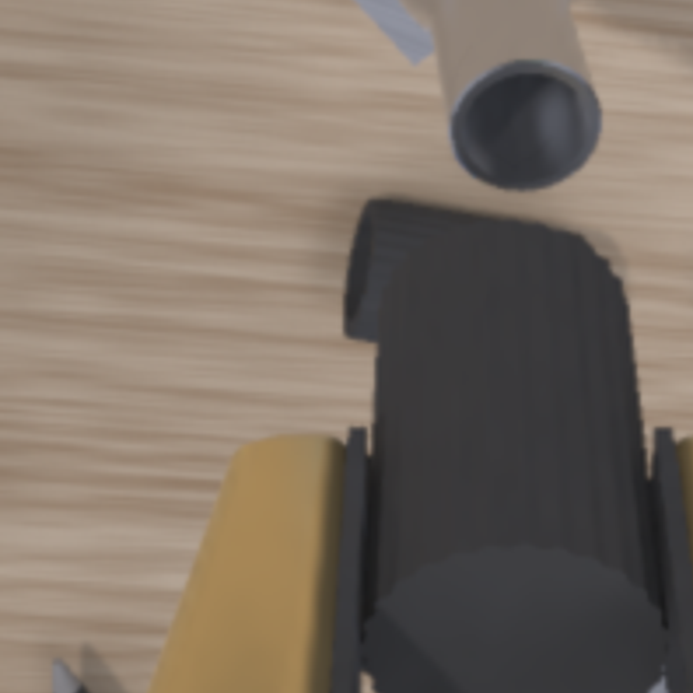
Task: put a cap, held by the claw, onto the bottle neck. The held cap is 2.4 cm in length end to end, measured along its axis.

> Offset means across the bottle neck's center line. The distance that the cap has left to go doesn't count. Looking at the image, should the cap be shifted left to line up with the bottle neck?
No

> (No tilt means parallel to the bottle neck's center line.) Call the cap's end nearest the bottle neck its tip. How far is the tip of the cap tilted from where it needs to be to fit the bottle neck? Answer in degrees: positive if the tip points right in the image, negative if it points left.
+6.1°

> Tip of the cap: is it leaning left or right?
Right.

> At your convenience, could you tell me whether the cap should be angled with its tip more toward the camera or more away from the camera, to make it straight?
Away

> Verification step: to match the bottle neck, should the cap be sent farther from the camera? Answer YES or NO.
NO
